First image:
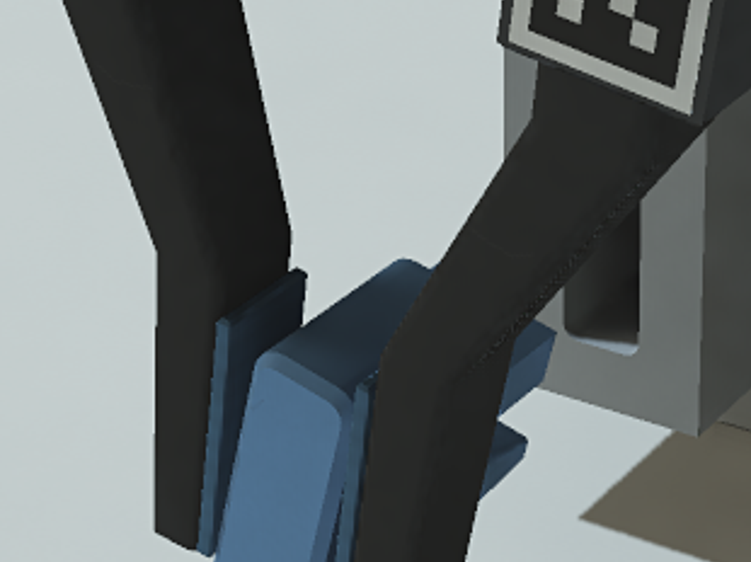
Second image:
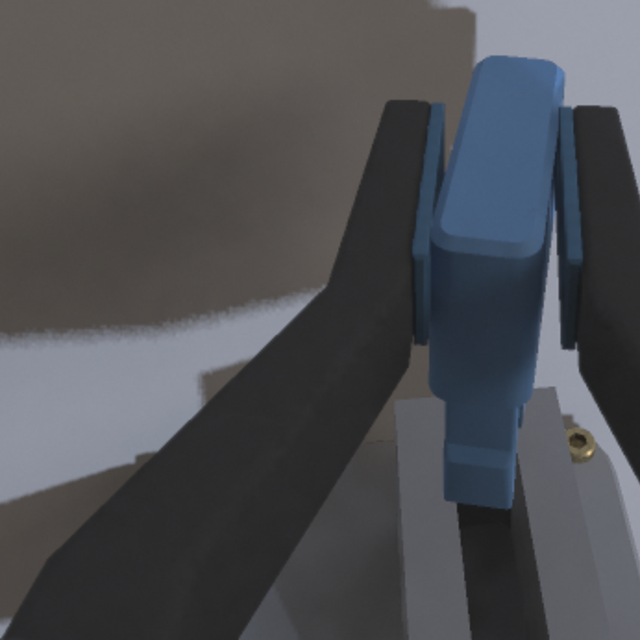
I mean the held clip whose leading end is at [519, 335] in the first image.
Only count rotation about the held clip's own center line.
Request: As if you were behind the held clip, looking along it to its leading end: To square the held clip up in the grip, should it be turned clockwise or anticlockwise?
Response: anticlockwise
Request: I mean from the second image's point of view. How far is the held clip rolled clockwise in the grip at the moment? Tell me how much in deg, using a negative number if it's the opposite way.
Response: +6.1
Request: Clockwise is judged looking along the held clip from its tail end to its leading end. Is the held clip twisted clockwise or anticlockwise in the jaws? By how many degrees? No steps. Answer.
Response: clockwise, 6.1°
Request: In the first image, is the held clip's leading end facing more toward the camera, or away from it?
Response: away
